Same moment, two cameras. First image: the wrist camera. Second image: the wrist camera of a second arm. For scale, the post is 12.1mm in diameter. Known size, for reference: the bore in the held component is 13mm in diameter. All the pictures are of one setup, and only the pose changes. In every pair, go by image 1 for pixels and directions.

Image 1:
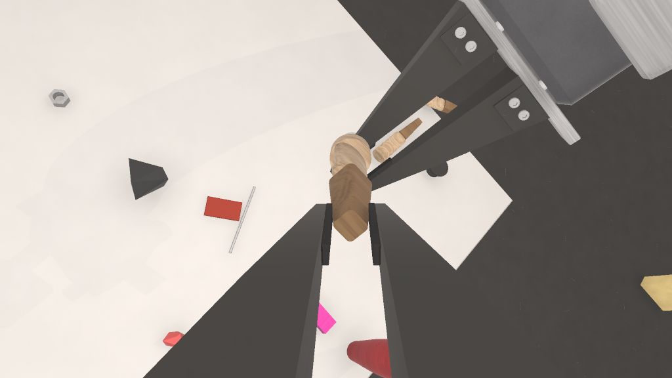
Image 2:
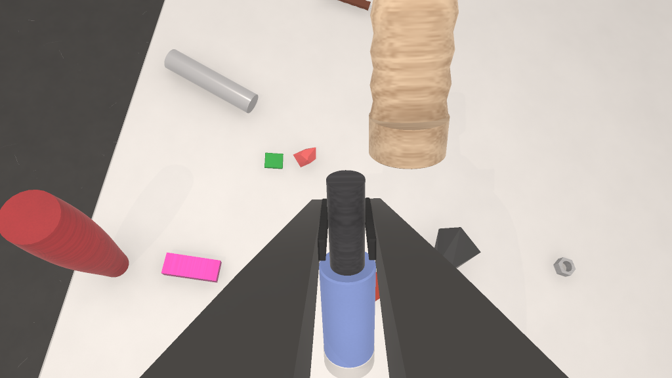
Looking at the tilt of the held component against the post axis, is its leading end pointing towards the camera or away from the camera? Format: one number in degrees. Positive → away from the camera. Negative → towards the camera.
0
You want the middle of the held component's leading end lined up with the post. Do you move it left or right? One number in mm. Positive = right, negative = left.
1.1
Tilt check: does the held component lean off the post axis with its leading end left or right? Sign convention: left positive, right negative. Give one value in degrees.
0
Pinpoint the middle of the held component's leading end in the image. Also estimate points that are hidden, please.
[350, 153]
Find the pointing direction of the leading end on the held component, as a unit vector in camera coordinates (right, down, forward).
[0.03, -0.35, 0.94]

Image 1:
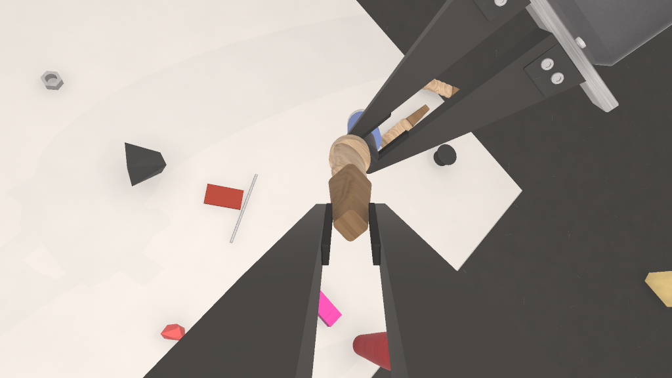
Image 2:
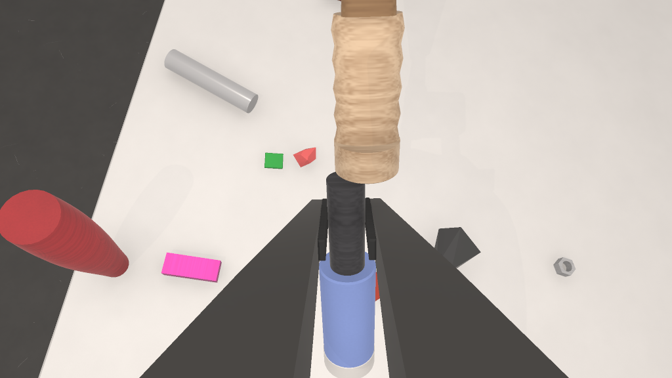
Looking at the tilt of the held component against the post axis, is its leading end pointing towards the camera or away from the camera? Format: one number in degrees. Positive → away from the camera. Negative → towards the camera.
0
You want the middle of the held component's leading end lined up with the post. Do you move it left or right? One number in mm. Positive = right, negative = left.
8.5
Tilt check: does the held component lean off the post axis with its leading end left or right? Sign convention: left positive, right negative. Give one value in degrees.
0
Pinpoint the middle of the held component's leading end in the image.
[349, 154]
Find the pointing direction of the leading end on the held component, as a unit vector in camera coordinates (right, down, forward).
[0.03, -0.34, 0.94]

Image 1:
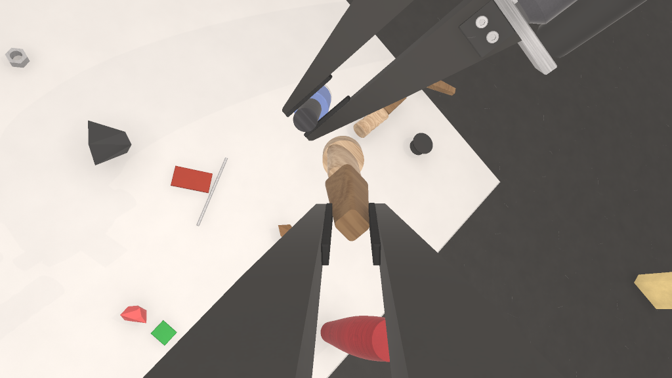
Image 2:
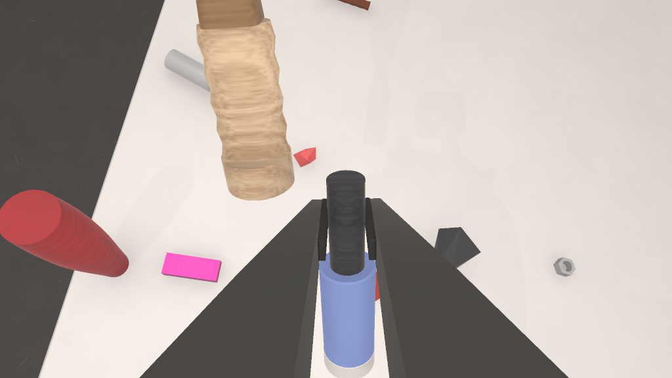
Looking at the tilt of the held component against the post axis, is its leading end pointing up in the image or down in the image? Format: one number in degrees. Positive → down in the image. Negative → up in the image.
0
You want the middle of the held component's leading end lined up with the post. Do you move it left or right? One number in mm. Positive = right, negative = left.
-18.6
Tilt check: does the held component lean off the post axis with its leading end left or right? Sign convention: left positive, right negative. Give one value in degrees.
3
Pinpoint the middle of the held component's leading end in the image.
[342, 155]
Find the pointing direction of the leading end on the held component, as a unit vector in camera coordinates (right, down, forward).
[-0.02, -0.33, 0.94]

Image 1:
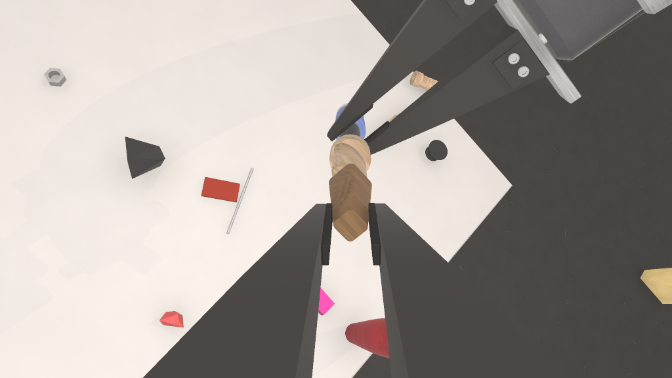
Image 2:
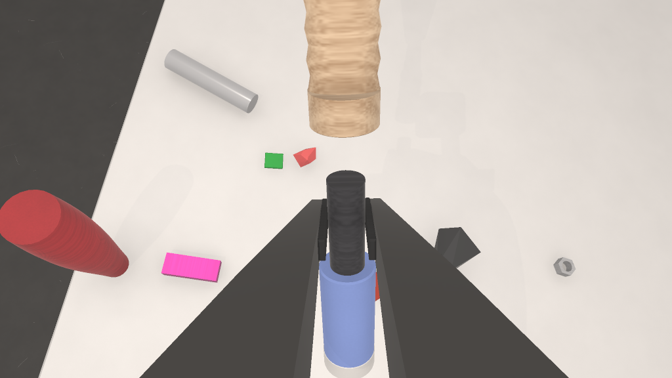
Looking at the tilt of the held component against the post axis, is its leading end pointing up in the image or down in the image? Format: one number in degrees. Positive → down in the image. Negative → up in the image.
0
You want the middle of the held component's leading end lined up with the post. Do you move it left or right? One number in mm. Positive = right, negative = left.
0.0
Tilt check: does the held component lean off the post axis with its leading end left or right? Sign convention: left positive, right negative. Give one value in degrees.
0
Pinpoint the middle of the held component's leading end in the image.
[350, 153]
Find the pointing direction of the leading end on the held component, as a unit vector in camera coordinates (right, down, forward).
[0.03, -0.34, 0.94]
